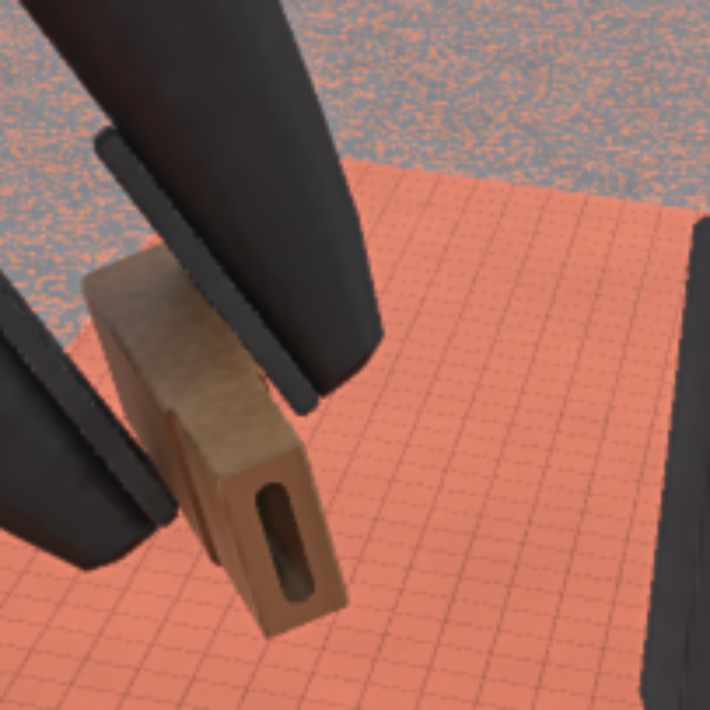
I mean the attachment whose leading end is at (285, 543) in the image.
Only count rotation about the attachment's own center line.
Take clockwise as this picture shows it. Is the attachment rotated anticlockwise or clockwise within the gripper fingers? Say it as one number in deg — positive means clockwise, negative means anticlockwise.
19
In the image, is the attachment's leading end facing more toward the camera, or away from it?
toward
